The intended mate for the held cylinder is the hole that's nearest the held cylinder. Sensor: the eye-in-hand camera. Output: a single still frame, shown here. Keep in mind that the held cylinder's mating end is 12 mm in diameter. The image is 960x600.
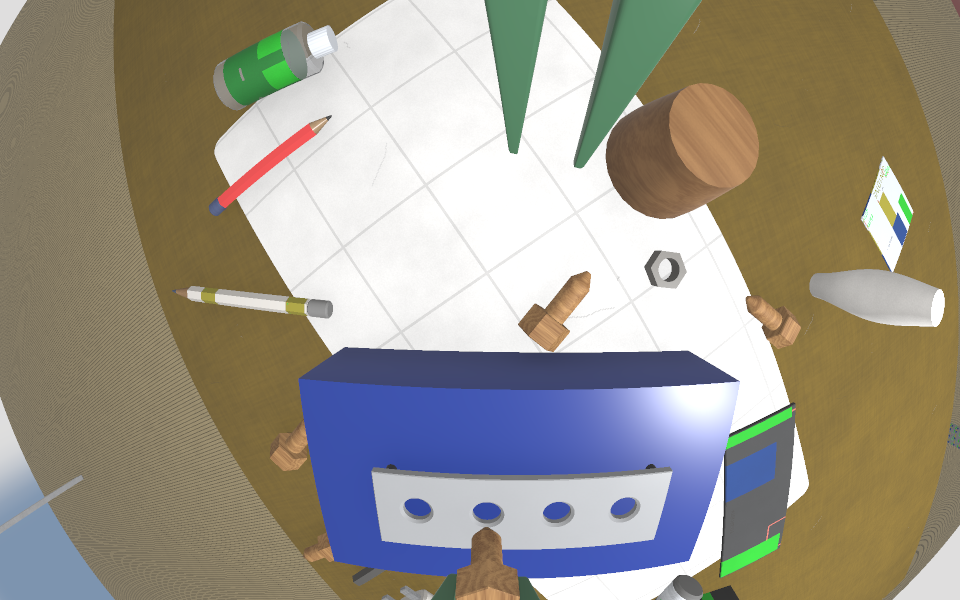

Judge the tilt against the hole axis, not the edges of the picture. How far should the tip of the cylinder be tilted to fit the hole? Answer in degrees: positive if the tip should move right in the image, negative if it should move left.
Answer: +2°
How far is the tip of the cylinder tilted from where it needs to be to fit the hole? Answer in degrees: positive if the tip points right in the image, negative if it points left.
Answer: -2°
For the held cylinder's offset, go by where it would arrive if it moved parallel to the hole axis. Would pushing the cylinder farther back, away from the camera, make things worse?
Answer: Yes
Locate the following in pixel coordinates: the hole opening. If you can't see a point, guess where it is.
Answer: (486, 515)
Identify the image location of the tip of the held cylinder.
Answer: (486, 529)
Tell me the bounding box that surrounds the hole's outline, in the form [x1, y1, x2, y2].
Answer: [472, 504, 501, 525]
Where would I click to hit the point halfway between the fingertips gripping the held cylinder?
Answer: (487, 580)
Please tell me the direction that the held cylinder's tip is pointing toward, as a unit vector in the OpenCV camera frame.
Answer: [0.01, -0.14, 0.99]
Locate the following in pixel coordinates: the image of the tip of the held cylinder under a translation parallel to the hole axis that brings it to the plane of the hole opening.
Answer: (486, 519)
